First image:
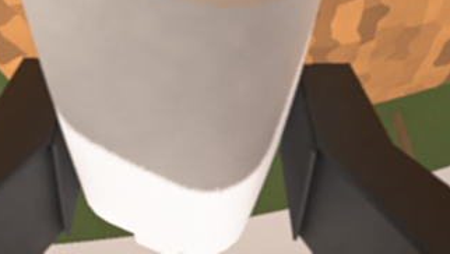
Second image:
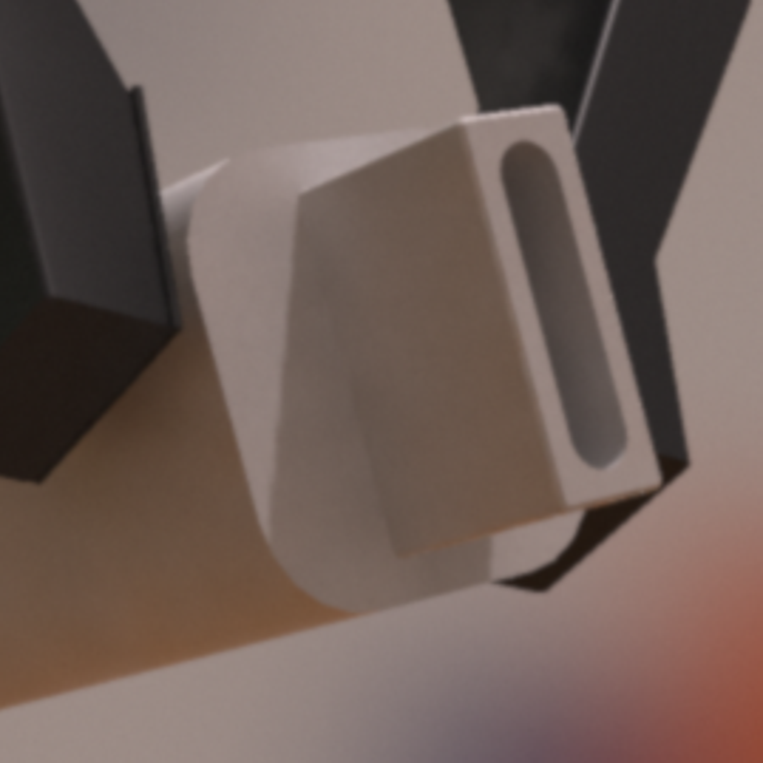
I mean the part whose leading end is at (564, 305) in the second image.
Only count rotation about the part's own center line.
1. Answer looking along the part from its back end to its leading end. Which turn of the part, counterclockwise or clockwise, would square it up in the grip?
Counterclockwise

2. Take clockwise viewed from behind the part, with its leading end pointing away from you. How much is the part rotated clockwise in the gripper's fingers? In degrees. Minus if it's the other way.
22

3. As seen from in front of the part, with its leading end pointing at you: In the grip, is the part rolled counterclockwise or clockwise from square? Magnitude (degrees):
Counterclockwise, 22 deg

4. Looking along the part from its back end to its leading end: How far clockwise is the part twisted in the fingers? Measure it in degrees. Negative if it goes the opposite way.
22

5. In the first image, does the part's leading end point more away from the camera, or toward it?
Away
